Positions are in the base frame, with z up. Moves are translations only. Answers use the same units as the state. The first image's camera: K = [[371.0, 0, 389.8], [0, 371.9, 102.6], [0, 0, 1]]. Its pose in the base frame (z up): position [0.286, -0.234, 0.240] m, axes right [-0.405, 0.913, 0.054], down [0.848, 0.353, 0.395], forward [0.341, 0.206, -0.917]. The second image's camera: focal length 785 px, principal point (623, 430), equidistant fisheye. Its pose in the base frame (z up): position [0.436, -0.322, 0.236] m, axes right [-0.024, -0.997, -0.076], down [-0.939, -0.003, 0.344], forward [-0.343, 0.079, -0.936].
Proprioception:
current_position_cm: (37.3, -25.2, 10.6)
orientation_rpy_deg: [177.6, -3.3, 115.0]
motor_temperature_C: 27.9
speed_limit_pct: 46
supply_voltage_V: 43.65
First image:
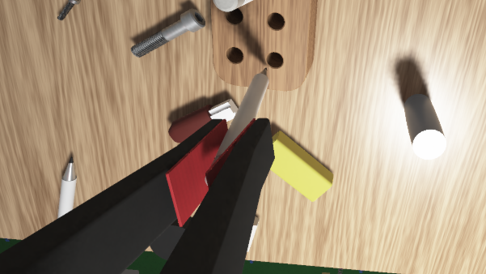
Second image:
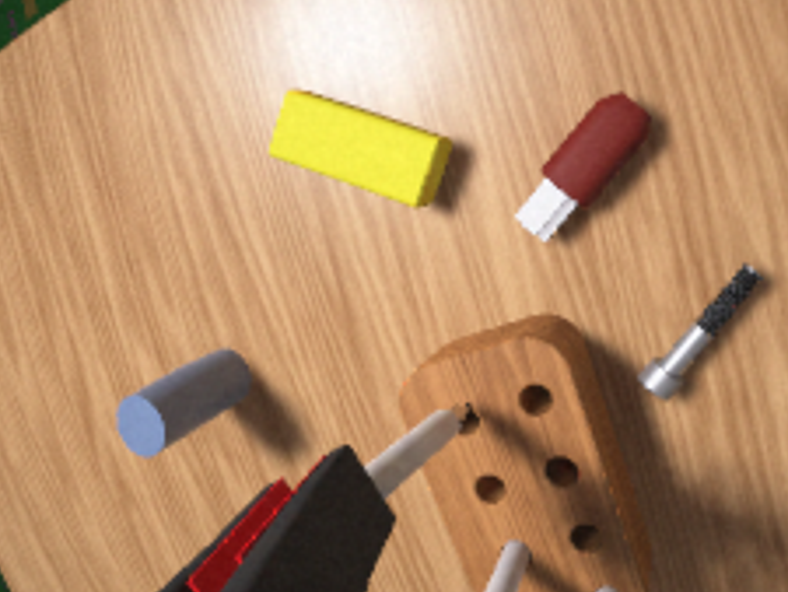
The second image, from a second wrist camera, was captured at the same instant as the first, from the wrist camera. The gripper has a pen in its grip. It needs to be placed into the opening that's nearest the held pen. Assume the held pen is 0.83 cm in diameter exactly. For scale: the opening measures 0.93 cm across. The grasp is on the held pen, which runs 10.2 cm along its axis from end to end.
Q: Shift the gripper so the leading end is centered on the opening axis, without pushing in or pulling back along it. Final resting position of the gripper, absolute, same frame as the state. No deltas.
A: (36.7, -24.9, 10.6)

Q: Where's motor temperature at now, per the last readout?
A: 27.9 C
